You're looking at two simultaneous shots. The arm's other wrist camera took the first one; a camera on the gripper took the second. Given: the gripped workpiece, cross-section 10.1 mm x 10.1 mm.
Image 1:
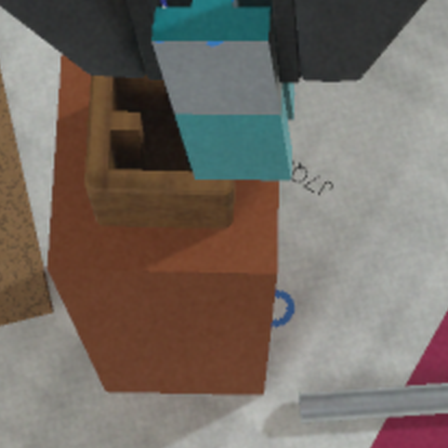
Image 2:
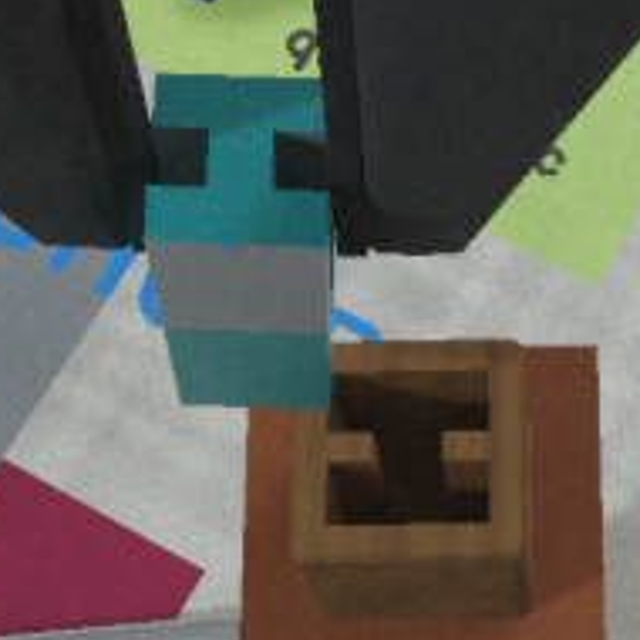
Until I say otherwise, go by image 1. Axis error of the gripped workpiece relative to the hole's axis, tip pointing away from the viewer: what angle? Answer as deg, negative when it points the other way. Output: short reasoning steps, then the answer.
Tip at (245, 135)
20 mm back along its center line: (227, 52)
If it were straight, that would be at (247, 68)
The difference has a component of 18.4 px away from the viewer
At about 9.93 px/mm, that's 18.4 / 9.93 = 1.9 mm
Its top leans asin(1.9 / 20) = 5° that way, so its tip points toward the viewer
So: -5
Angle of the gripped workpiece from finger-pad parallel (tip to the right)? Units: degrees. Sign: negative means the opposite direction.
2
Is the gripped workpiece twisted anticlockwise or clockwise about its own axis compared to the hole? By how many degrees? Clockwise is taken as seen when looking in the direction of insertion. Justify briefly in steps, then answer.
Across its tip, its midline runs from (198, 134) to (293, 136)
Matched to the hole, that would run from (198, 135) to (293, 134)
So it's rolled about 1° clockwise
So: Clockwise, 1 deg
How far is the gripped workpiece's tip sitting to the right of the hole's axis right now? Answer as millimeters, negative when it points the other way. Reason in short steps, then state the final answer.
Tip at (245, 135), hole at (161, 121)
Gap along the axis ≈ 9.7 mm
Pushed straight in, it lands at (245, 162)
Its miss has a component of 80.8 px to the right
Scale that way ≈ 8.94 px/mm
Offset = 80.8 / 8.94 = 9.0 mm
So: 9.0
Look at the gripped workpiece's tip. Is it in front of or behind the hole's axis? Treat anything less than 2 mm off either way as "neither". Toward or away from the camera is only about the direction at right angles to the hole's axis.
In front
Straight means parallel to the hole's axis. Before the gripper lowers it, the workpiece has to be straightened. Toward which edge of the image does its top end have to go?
Right
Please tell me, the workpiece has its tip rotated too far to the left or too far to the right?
Too far to the right.
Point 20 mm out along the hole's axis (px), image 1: (153, 57)
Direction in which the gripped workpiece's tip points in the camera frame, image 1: [0.07, 0.42, 0.91]
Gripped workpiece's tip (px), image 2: (259, 336)
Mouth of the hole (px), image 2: (407, 446)
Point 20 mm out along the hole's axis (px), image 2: (385, 337)
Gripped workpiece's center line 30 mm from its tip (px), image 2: (241, 174)
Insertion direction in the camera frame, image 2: [0.10, 0.41, 0.91]
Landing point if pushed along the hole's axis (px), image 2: (276, 388)
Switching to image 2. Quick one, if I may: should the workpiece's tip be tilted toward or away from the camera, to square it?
Toward
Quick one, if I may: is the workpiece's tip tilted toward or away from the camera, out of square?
Away
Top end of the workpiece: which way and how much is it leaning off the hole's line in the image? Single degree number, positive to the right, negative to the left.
4°
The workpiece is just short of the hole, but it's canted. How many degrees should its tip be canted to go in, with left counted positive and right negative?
-4°
